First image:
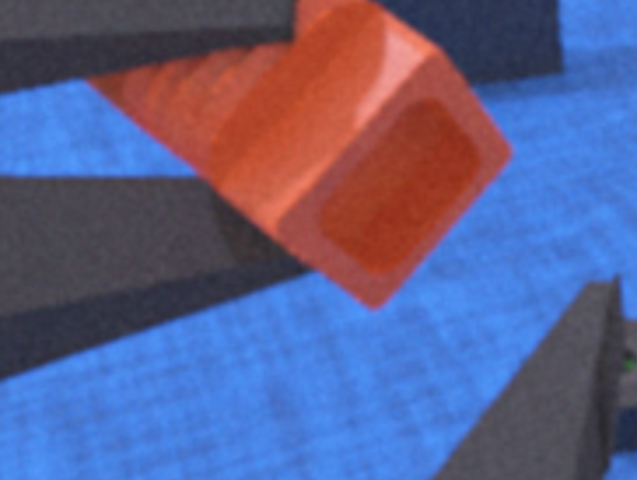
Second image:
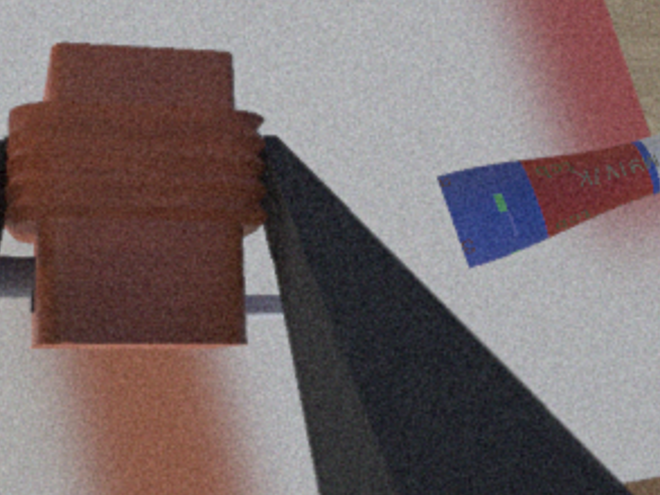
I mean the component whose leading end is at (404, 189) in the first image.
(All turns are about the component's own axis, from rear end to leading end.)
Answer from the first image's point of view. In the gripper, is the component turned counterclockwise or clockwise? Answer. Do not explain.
Counterclockwise
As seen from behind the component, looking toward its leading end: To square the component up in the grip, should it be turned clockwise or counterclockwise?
Counterclockwise
